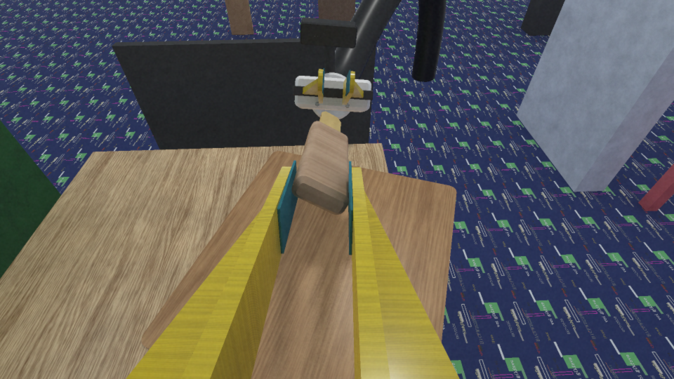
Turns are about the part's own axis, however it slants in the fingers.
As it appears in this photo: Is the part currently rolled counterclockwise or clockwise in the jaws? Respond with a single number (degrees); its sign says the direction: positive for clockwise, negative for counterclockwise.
+28

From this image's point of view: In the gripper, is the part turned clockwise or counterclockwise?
clockwise

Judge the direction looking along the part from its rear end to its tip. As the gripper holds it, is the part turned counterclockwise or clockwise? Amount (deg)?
28 degrees clockwise

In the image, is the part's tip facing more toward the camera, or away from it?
away
